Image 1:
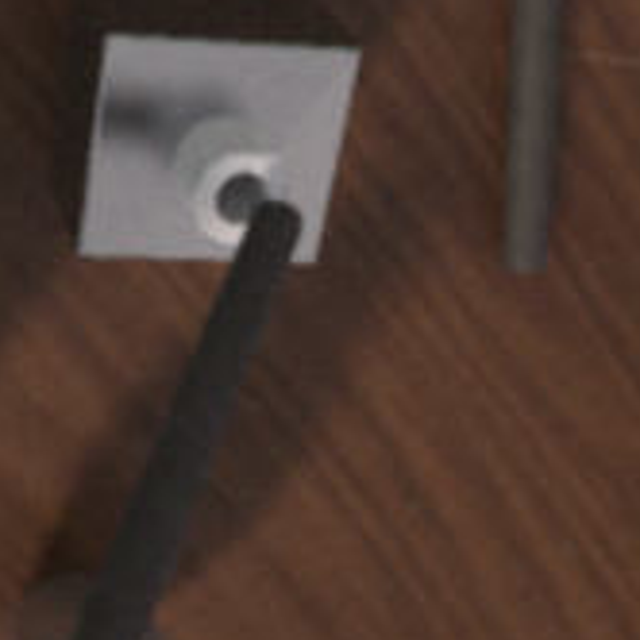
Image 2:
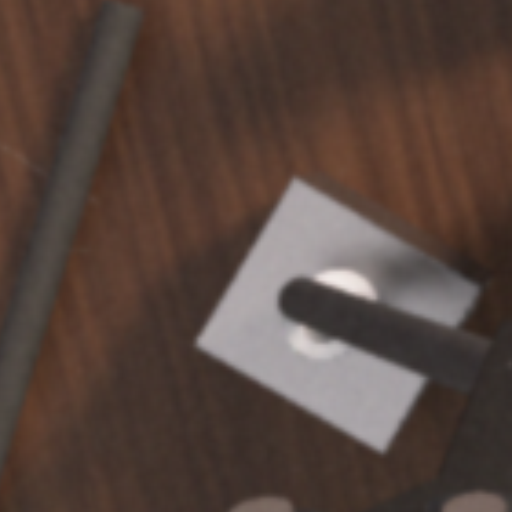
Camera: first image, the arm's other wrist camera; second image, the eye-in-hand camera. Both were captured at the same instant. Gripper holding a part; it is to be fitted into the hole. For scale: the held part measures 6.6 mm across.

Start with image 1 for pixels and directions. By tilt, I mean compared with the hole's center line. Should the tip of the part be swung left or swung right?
It should be swung left.

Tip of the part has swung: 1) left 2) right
2

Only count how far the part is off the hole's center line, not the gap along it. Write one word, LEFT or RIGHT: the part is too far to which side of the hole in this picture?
RIGHT

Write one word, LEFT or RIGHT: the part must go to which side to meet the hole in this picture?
LEFT

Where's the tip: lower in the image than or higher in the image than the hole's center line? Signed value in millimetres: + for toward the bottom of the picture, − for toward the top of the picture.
2.0

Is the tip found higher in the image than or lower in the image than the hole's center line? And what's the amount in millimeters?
2.0 mm lower

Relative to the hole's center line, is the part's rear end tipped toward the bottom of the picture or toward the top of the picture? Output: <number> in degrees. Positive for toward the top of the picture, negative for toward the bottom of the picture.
-11

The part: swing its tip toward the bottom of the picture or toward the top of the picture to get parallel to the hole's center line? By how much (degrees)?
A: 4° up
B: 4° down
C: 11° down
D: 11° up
C
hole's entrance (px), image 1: (242, 198)
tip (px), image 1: (277, 222)
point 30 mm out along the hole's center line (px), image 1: (311, 306)
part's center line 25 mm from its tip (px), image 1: (228, 343)
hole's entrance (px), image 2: (322, 319)
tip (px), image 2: (300, 299)
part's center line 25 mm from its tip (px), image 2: (360, 322)
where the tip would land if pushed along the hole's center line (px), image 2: (305, 297)
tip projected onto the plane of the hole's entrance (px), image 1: (269, 211)

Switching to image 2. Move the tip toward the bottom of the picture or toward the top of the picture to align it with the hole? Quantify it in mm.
3.3 mm down

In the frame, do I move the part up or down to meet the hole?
down
